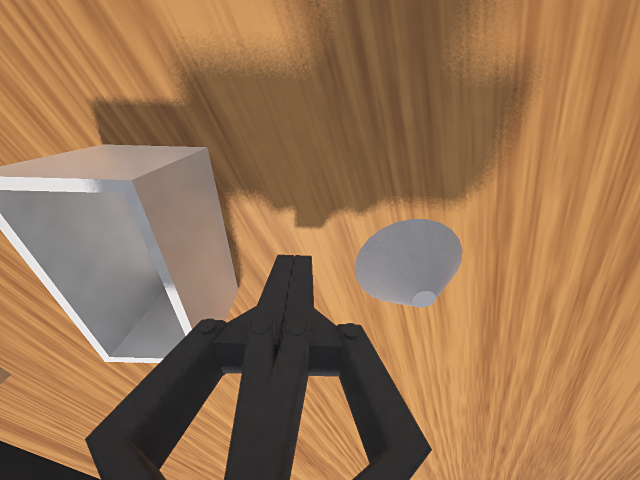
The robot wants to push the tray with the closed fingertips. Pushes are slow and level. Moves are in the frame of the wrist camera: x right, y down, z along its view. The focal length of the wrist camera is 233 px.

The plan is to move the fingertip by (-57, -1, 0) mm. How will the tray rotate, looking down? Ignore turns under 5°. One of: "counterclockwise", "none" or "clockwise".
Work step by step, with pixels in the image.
The push goes from (294, 268) to (169, 266).
In the image, it goes mostly left.
The center of mass is at (160, 252). Projected to the push's height, it's at (144, 266).
The push's line passes through the center of mass.
Pushing left, through the center of mass, slides it with almost no turn.
Answer: none

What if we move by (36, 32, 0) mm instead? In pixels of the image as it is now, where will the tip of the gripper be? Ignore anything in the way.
(374, 339)

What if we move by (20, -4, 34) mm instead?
(334, 254)

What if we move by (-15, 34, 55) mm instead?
(282, 307)

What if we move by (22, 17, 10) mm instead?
(342, 301)
